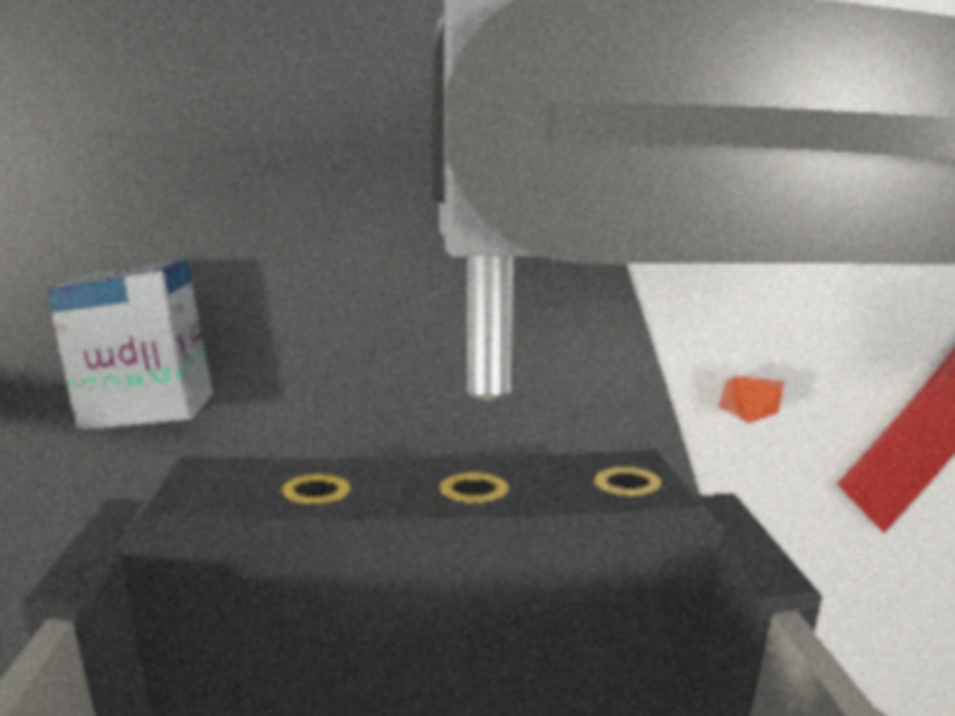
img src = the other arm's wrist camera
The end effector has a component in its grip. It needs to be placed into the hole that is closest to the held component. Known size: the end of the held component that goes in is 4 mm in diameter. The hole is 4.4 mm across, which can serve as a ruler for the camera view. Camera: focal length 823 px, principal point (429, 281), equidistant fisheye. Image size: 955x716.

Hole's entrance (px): (474, 487)
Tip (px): (488, 397)
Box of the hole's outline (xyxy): [450, 478, 497, 496]
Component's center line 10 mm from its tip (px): (489, 287)
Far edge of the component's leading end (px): (488, 396)
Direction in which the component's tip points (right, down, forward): [-0.01, 1.00, -0.05]
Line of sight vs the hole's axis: 66°
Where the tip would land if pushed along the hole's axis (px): (487, 487)
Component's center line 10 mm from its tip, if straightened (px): (489, 288)
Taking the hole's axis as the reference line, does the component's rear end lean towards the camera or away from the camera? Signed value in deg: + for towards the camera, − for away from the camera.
-12
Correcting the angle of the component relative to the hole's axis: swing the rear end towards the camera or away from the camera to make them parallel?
Towards
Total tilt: 12°
